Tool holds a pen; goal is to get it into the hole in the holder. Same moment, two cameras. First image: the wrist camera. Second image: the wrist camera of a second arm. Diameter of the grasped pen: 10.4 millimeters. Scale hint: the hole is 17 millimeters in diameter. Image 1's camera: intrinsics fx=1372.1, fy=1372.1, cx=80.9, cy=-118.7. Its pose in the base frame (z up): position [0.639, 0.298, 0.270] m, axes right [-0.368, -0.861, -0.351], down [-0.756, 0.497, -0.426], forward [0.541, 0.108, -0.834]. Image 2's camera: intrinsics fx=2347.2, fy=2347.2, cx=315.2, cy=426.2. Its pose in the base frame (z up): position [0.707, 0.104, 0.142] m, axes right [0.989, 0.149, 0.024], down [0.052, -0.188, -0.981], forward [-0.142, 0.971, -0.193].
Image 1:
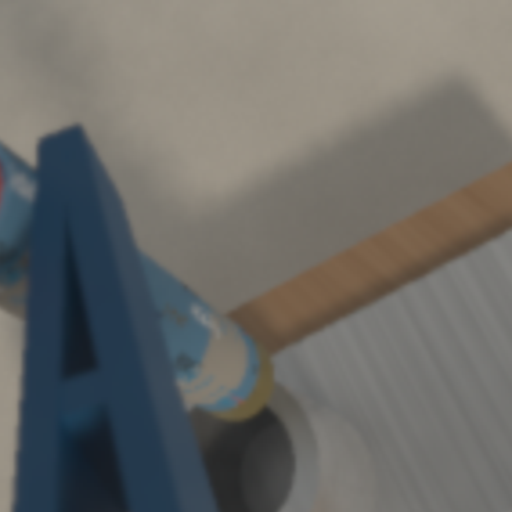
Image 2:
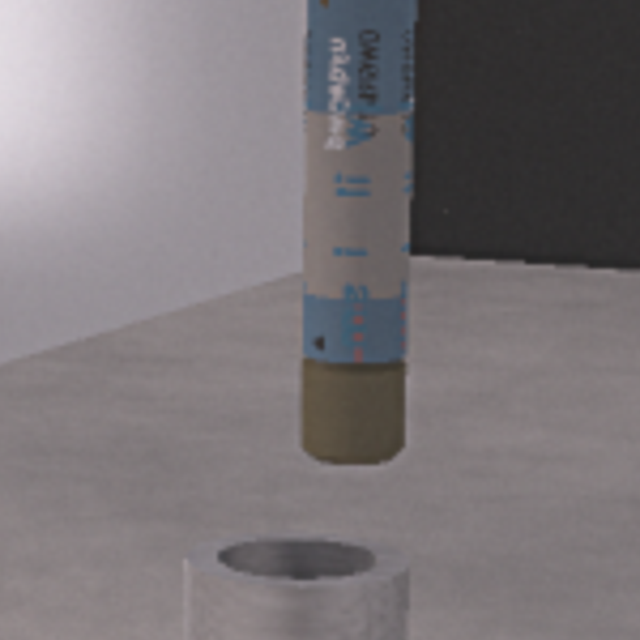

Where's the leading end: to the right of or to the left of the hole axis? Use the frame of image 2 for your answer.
Right

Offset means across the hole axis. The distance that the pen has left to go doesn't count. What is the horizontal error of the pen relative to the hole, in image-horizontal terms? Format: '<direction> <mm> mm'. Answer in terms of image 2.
right 5 mm

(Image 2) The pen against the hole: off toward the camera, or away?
toward the camera

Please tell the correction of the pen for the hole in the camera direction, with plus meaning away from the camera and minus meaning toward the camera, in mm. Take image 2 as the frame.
+8 mm

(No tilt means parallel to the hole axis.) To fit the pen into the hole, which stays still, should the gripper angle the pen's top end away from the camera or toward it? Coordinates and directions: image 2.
Angle the top end 2 degrees away from the camera.

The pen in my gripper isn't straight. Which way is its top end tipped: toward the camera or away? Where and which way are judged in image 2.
Toward the camera.

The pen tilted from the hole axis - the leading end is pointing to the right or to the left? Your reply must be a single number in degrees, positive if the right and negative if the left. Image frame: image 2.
1
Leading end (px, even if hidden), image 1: x=235, y=376
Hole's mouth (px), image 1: x=231, y=461
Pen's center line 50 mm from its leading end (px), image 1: x=117, y=303
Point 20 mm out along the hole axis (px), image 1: x=187, y=449
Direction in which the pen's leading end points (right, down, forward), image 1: [0.32, 0.44, 0.84]
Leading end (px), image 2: x=352, y=455
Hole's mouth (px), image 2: x=298, y=558
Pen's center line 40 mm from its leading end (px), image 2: x=360, y=50
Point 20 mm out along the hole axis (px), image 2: x=302, y=369
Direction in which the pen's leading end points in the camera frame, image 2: [-0.01, 0.97, 0.23]
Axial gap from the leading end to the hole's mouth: 13 mm
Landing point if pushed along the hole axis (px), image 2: x=348, y=580
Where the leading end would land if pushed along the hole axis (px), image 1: x=260, y=388

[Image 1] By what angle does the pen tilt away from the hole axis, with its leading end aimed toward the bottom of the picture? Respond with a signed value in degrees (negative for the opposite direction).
1
